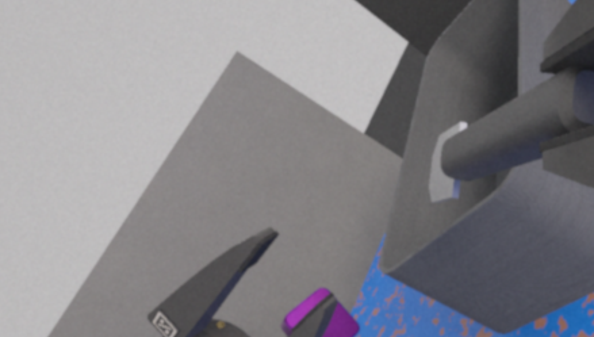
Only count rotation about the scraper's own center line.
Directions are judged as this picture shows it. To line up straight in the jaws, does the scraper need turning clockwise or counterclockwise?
counterclockwise
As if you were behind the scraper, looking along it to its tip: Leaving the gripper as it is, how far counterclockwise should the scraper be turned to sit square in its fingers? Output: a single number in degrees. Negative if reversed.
+7
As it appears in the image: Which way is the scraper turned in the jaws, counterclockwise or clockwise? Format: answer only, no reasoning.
clockwise
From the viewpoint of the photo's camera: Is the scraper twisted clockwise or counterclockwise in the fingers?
clockwise
